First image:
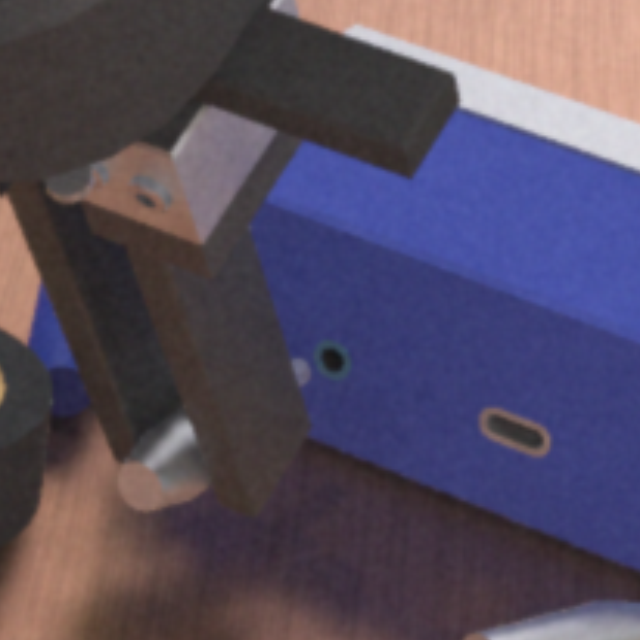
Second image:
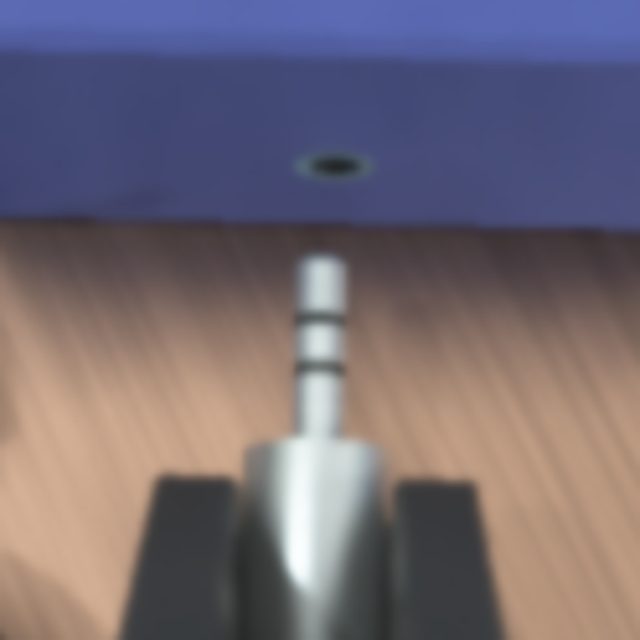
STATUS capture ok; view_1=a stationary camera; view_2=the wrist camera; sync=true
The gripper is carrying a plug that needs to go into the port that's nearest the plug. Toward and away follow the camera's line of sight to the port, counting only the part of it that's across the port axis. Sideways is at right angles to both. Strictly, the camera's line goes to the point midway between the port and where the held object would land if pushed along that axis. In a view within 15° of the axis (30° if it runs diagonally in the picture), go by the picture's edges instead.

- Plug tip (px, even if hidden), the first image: [301, 369]
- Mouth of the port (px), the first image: [332, 359]
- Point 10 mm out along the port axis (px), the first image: [296, 387]
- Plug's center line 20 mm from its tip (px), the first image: [224, 425]
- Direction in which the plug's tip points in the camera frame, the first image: [0.48, -0.32, 0.82]
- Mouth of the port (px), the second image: [334, 166]
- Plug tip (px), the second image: [321, 259]
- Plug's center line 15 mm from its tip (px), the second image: [316, 468]
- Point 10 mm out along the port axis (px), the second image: [332, 299]
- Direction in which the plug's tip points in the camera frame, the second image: [0.02, -0.97, 0.23]
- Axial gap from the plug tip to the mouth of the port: 8 mm
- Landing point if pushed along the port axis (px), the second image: [323, 158]
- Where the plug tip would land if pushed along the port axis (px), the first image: [328, 348]
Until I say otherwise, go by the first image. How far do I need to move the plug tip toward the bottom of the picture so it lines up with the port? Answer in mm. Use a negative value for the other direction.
2
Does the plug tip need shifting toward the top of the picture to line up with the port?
No
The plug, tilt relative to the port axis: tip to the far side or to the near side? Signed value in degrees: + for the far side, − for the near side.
0
